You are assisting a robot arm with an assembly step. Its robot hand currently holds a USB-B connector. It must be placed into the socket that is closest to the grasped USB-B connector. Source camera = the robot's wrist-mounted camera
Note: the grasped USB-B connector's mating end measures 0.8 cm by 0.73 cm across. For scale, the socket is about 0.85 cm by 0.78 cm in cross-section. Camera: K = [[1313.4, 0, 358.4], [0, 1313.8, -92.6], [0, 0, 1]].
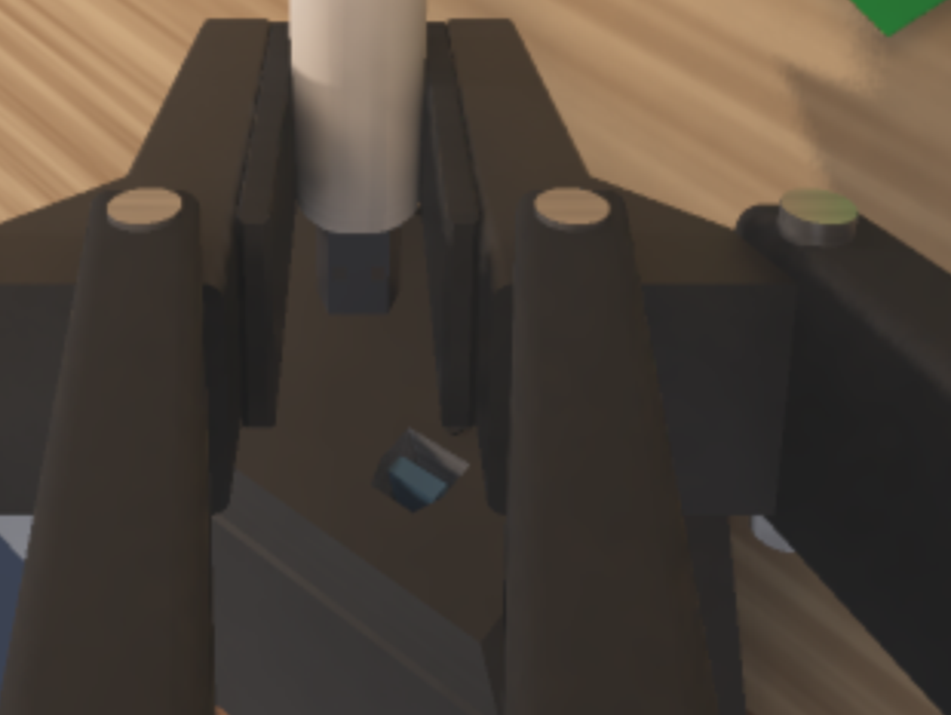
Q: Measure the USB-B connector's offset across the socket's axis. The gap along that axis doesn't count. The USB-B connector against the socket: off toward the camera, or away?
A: away
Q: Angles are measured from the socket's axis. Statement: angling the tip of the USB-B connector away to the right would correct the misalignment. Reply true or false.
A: true
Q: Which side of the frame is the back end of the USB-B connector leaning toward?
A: Right
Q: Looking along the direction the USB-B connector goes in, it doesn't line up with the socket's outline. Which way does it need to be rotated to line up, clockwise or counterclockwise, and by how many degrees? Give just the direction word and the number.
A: clockwise 42
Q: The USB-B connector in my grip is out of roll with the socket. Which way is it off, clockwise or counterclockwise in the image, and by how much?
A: Counterclockwise, by 42°.
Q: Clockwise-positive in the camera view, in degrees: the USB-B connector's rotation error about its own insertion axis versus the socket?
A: -42°
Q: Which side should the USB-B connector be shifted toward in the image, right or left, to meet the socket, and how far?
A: Right, 1.0 mm
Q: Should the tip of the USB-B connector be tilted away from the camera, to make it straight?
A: No
